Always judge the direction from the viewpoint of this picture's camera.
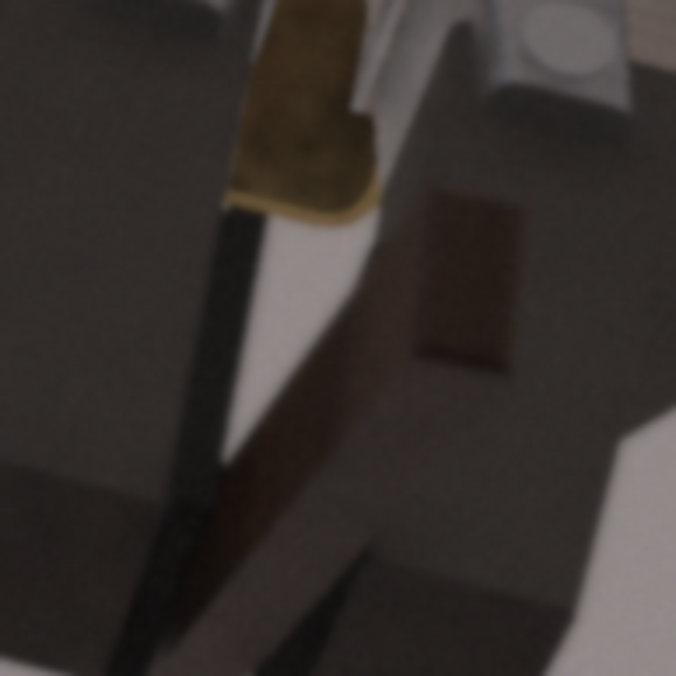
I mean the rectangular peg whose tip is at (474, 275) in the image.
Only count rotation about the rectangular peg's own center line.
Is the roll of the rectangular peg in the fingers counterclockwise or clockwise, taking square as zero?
counterclockwise
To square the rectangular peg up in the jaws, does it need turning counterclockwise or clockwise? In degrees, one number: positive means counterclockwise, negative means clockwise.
-5
